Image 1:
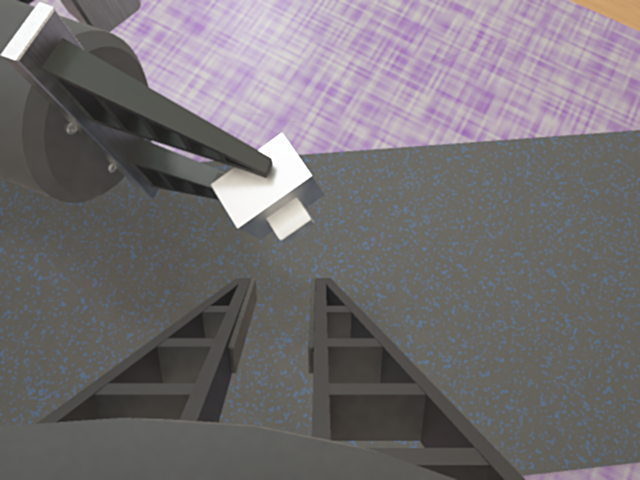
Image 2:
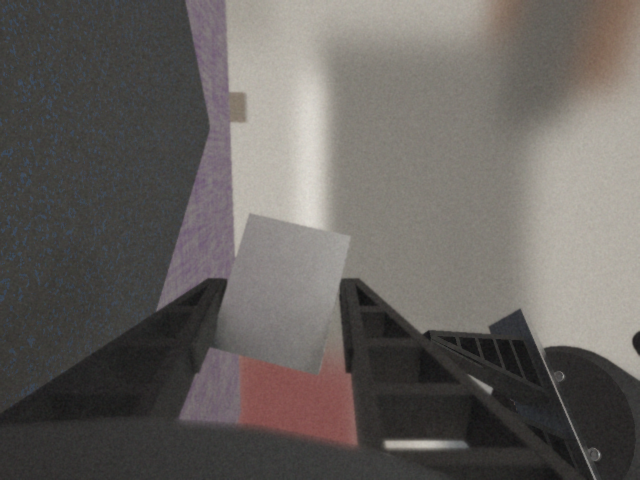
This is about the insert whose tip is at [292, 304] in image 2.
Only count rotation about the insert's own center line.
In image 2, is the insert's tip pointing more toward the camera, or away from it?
away

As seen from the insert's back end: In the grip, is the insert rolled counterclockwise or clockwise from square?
clockwise
